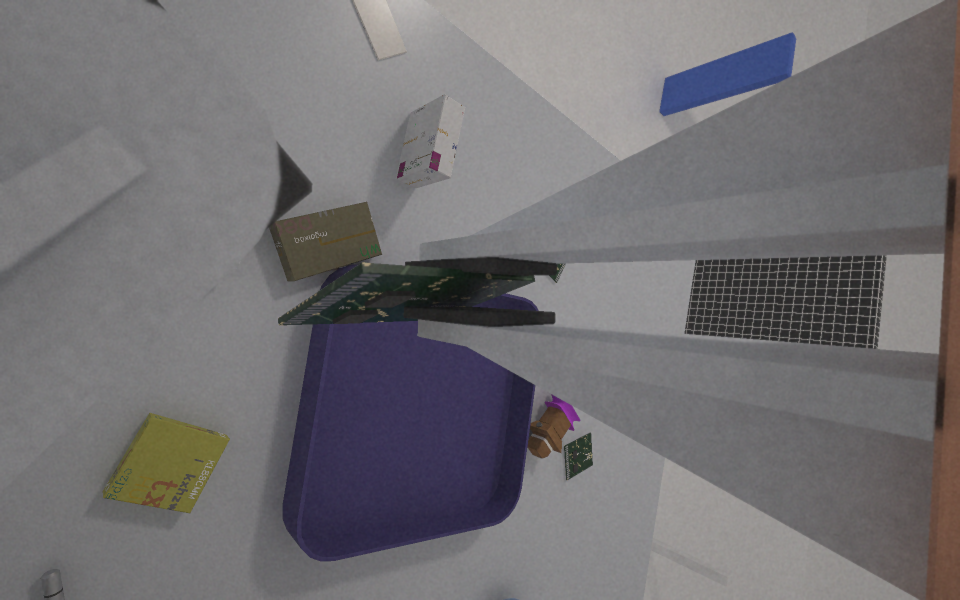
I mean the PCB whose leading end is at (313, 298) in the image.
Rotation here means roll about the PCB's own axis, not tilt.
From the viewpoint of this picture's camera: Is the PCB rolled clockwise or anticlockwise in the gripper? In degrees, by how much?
Anticlockwise, 17°
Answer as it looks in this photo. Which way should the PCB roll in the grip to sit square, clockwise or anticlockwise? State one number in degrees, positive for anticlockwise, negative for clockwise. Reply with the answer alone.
-17
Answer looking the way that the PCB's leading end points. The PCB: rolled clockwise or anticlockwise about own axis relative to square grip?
Clockwise
